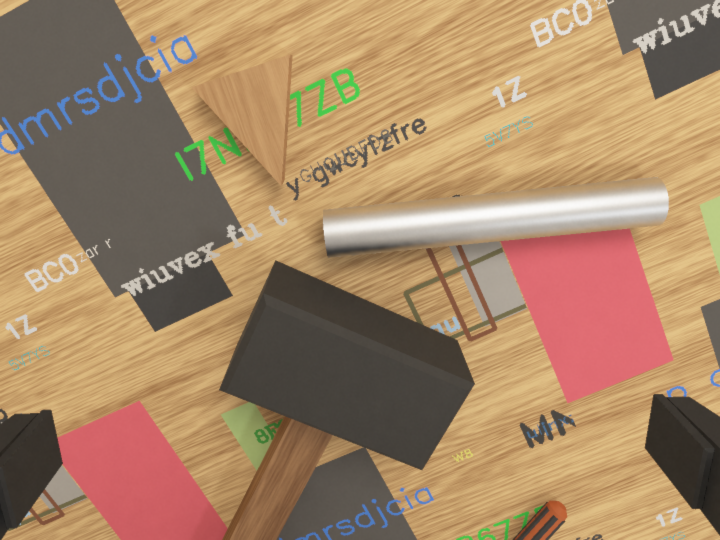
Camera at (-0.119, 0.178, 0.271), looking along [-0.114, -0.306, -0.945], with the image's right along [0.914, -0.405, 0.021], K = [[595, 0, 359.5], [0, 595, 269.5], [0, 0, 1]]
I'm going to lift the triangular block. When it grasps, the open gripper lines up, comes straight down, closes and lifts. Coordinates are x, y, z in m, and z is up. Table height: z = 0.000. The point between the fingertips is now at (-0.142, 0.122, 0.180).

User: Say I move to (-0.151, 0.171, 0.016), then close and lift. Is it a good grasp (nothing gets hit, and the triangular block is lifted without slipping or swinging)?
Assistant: No.
